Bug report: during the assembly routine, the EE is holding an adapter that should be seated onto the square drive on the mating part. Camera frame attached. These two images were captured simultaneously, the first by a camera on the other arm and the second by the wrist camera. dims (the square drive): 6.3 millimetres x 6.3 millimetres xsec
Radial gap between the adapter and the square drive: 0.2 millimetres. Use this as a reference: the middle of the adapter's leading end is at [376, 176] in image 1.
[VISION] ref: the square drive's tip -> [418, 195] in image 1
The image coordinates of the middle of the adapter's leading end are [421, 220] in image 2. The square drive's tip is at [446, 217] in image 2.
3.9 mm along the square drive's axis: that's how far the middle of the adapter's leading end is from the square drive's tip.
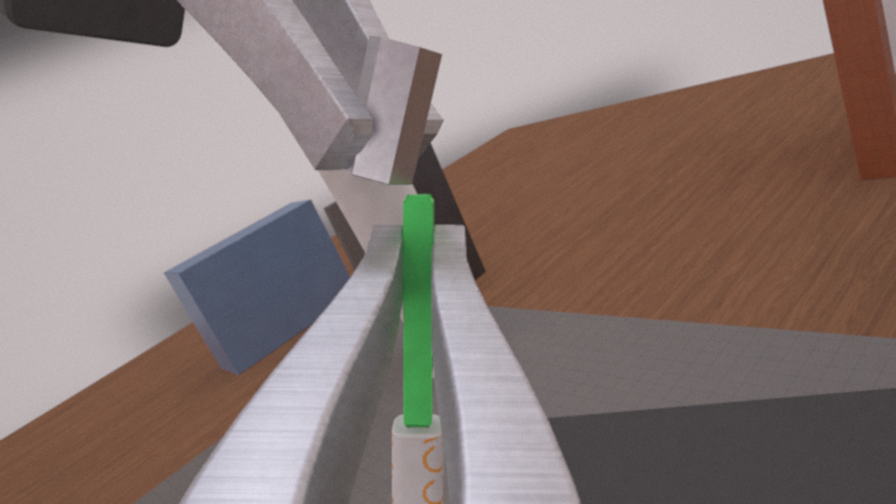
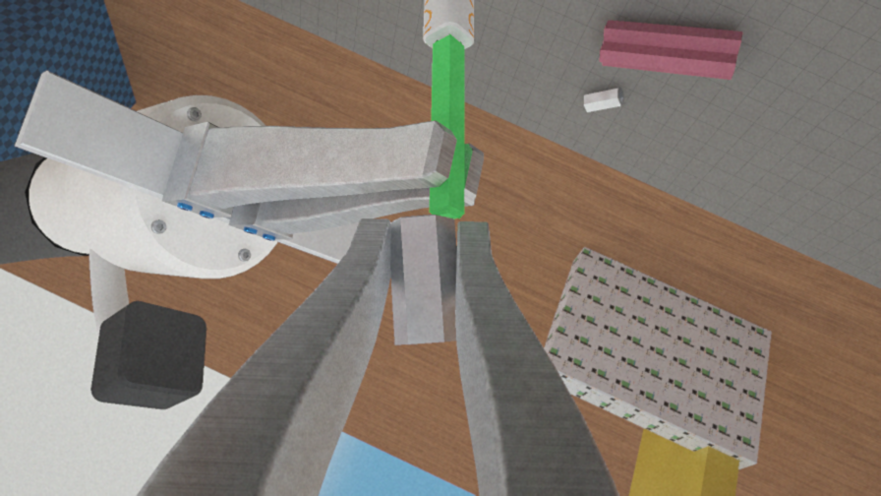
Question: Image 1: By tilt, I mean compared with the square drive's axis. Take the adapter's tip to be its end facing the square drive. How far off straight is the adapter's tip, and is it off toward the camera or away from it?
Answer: 6°, away from the camera

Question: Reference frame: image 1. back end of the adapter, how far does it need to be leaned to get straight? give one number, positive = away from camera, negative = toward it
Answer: +6°

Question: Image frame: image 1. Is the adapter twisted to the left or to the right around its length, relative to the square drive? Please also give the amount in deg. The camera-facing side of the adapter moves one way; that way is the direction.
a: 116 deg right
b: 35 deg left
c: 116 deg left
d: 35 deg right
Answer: b

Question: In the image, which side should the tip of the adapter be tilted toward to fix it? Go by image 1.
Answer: Right

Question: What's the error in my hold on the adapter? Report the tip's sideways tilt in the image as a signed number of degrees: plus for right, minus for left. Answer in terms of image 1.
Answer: -13°

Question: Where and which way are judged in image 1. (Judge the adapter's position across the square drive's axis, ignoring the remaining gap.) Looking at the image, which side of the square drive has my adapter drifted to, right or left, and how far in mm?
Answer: Left, 8.9 mm

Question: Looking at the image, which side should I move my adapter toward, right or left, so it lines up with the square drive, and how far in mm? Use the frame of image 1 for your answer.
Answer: Right, 8.9 mm
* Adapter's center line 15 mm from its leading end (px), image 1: [392, 106]
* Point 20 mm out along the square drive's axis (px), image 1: [418, 99]
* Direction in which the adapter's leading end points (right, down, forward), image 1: [-0.24, 0.94, 0.25]
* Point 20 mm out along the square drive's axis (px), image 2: [445, 297]
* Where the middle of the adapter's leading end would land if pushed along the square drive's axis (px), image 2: [421, 205]
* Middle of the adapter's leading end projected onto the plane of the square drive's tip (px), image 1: [376, 194]

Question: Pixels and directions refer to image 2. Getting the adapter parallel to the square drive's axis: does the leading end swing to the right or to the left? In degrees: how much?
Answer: Right, 5 deg

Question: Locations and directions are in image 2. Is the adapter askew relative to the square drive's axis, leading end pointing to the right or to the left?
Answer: Left
